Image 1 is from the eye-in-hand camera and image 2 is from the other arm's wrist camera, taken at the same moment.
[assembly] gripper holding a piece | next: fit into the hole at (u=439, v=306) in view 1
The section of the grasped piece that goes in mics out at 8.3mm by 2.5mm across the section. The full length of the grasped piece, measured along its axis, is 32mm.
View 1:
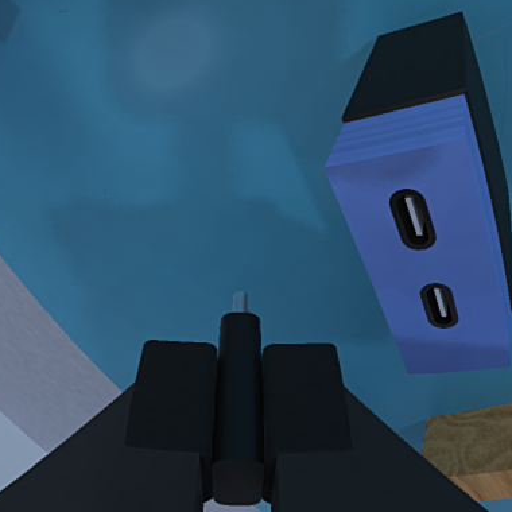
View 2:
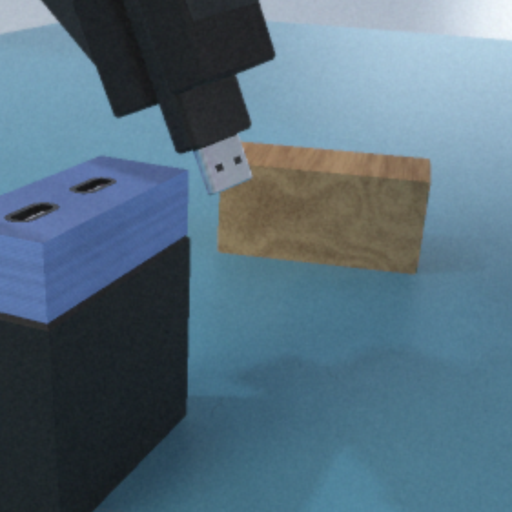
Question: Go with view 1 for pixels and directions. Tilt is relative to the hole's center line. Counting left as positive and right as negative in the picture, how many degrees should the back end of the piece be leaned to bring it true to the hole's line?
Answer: 21°

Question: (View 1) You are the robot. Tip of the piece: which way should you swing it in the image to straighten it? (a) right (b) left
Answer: a

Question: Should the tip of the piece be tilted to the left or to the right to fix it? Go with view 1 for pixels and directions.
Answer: The tip should be tilted to the right.

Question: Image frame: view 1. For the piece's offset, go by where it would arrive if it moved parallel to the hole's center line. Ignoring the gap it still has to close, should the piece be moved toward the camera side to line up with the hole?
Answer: Yes

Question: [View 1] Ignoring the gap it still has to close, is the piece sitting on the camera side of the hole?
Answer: No

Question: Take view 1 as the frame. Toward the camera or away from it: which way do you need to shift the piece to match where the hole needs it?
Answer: Toward

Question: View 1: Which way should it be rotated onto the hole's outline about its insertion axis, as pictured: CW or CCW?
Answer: CCW

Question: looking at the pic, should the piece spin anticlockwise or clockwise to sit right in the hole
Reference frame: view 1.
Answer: anticlockwise

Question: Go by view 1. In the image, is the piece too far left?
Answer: Yes

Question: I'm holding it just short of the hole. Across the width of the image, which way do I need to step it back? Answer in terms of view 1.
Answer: To the right.

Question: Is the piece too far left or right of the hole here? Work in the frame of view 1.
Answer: left

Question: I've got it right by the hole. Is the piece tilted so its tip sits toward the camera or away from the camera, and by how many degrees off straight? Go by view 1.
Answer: Tip away from the camera, 12°

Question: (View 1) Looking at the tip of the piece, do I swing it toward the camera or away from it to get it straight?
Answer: Toward

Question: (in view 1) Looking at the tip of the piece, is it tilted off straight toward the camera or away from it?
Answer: Away
